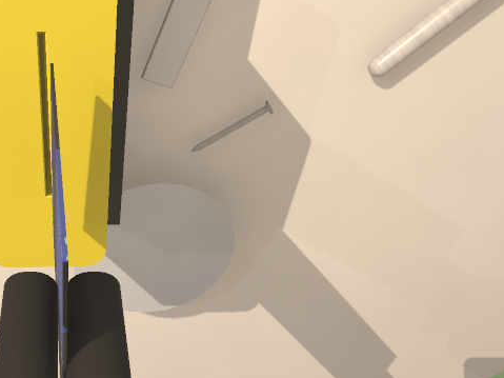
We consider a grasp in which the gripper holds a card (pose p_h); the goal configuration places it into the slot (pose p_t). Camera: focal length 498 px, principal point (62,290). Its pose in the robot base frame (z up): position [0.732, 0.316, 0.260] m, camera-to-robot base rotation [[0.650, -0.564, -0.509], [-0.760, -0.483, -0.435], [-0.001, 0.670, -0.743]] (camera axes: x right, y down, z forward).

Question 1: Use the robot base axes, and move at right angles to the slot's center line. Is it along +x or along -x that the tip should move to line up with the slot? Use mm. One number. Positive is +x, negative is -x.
2

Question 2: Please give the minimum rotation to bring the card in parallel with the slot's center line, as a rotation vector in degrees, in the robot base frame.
[-3, 0, 0]

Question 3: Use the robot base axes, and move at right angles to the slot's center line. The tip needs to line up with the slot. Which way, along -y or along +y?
+y

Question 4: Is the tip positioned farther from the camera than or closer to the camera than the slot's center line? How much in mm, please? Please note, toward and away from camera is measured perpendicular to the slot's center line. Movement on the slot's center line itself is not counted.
4 mm farther

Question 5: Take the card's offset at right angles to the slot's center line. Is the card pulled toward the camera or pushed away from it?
pushed

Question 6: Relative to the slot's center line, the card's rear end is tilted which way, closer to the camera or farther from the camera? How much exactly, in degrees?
2° farther

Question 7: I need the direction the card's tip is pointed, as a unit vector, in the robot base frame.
[0.00, 0.06, -1.00]

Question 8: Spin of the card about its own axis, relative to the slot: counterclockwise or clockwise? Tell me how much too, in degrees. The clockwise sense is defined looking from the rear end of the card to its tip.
1° clockwise

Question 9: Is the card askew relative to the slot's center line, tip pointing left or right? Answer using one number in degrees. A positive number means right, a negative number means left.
-3

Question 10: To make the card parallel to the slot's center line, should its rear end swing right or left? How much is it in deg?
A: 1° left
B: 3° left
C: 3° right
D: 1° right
B

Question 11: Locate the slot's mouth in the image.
(45,124)

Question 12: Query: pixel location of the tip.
(52,150)

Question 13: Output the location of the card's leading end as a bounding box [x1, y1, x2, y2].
[50, 68, 55, 215]

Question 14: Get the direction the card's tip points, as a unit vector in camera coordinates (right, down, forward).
[-0.04, -0.70, 0.72]

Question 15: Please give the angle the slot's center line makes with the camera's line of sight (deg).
24

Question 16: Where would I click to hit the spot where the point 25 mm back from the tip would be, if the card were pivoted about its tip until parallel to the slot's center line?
(51,190)

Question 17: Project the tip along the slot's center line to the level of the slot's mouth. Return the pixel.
(53,136)
